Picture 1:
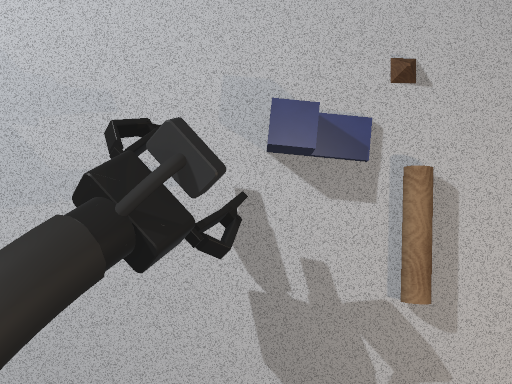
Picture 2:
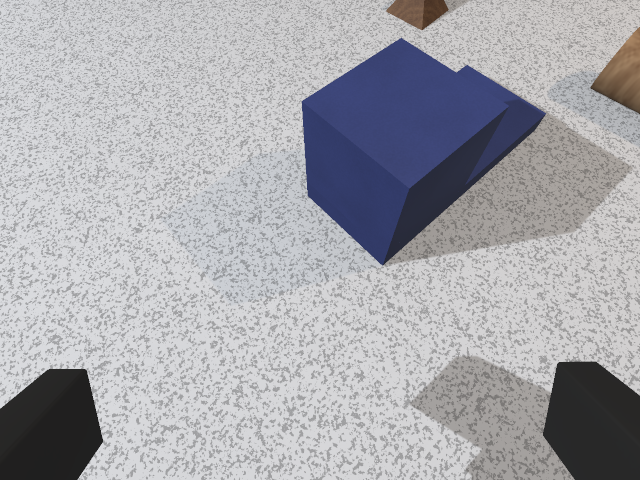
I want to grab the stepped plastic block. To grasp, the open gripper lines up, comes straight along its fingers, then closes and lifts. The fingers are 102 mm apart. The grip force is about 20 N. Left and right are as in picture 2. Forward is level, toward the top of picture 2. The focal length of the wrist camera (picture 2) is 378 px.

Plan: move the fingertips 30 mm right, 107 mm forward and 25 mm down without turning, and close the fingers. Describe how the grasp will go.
It's held firmly, and lifts cleanly.

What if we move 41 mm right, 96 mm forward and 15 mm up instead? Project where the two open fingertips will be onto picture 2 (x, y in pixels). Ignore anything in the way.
[287, 60] and [620, 56]

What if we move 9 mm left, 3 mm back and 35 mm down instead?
[125, 427] and [462, 422]

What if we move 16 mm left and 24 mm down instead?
[84, 413] and [447, 408]

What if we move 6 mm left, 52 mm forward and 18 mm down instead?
[150, 239] and [458, 235]
